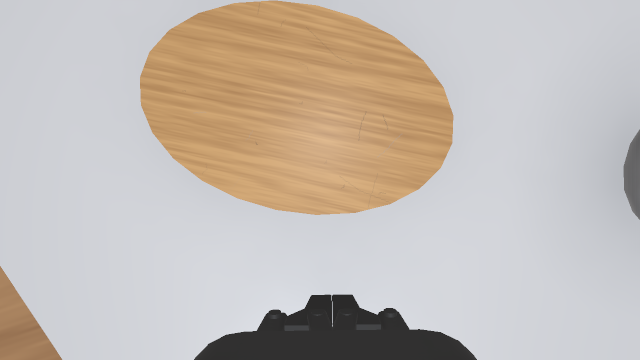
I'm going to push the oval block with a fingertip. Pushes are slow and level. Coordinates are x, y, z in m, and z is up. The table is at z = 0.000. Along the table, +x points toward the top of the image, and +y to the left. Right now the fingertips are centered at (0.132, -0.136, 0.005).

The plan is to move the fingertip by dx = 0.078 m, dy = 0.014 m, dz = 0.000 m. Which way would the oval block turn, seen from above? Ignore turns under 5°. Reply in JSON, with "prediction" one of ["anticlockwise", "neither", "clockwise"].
{"prediction": "neither"}
